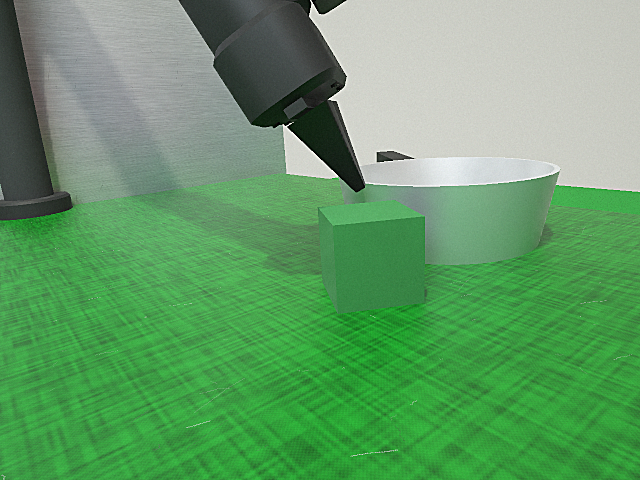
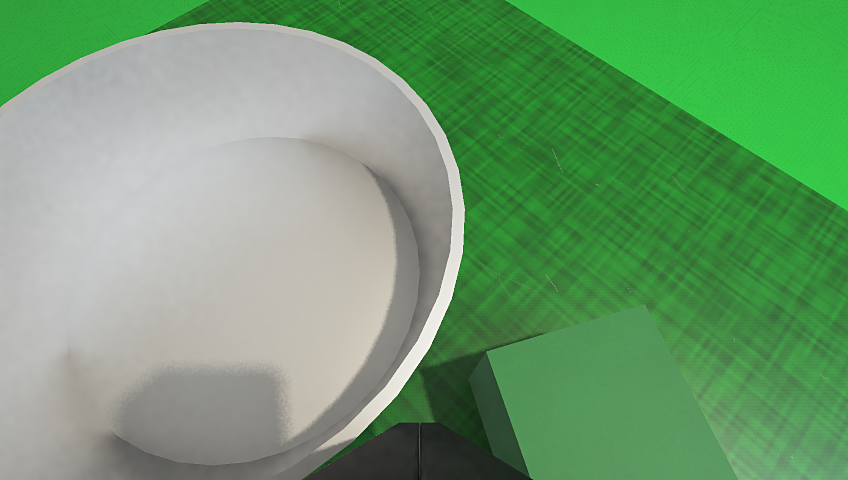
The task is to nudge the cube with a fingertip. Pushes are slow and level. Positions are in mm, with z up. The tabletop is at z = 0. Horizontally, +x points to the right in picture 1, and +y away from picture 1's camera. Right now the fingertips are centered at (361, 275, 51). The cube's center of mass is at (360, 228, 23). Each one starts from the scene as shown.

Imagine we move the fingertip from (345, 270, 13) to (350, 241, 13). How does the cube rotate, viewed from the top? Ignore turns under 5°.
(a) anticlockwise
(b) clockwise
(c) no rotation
a

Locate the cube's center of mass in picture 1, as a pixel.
(368, 252)

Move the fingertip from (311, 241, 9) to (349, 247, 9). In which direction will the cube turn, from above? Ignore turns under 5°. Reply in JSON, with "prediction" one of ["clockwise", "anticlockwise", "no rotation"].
{"prediction": "clockwise"}
